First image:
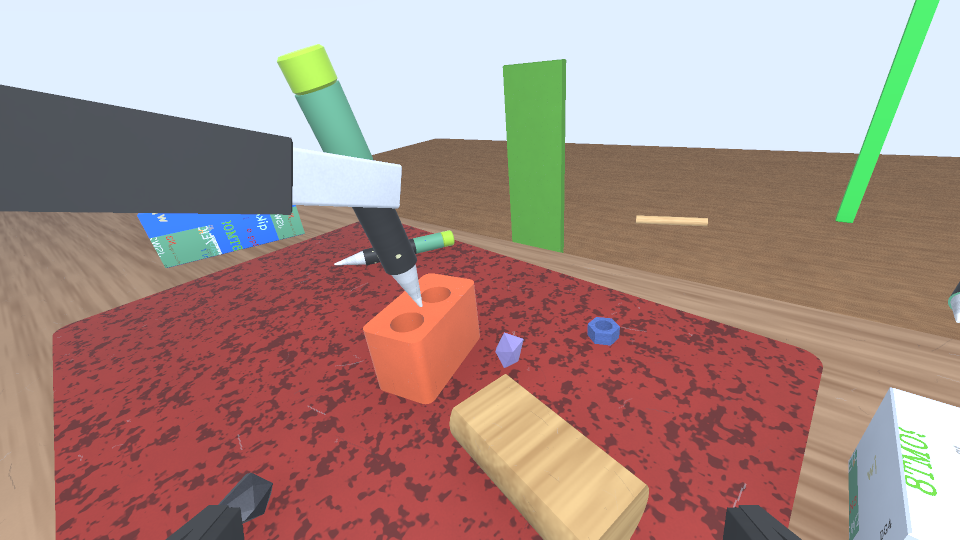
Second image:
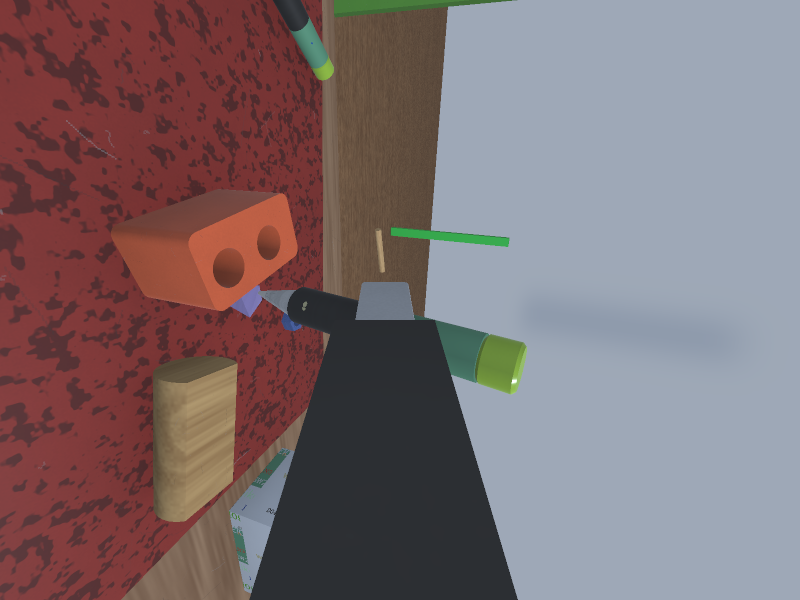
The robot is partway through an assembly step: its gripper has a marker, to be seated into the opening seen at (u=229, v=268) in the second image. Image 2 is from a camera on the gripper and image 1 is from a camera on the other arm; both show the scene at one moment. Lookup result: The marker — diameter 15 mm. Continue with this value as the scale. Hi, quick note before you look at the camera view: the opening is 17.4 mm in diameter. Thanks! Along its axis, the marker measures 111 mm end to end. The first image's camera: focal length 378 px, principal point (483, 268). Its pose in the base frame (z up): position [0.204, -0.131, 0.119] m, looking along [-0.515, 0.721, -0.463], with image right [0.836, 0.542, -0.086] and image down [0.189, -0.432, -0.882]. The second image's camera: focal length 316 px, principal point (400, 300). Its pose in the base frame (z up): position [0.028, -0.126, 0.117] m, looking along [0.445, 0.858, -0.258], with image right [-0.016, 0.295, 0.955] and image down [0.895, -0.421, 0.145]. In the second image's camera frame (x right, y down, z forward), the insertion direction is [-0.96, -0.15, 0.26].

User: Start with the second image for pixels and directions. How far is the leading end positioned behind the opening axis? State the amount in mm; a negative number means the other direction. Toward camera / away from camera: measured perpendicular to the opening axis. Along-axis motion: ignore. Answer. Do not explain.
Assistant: 6
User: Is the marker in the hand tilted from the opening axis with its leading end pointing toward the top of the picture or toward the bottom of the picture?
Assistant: up
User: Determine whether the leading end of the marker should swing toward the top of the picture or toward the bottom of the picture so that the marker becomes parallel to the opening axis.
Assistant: down
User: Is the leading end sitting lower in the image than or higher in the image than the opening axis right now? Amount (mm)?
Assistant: 9 mm lower
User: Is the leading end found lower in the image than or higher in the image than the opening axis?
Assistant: lower
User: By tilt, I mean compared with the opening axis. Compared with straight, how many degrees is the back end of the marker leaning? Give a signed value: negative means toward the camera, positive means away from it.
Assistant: -13°
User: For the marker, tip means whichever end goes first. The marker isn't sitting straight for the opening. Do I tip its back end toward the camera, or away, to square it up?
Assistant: Away
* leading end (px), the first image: (421, 306)
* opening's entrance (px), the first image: (407, 321)
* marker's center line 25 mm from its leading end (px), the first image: (402, 266)
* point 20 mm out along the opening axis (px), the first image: (399, 288)
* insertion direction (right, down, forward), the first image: [0.09, 0.88, 0.46]
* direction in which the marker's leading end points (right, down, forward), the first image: [0.24, 0.77, 0.60]
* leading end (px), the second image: (259, 292)
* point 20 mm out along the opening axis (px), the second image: (268, 273)
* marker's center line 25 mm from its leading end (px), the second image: (299, 304)
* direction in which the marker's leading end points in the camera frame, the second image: [-0.86, -0.20, 0.46]
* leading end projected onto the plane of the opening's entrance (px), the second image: (237, 289)
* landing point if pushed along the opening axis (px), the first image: (424, 325)
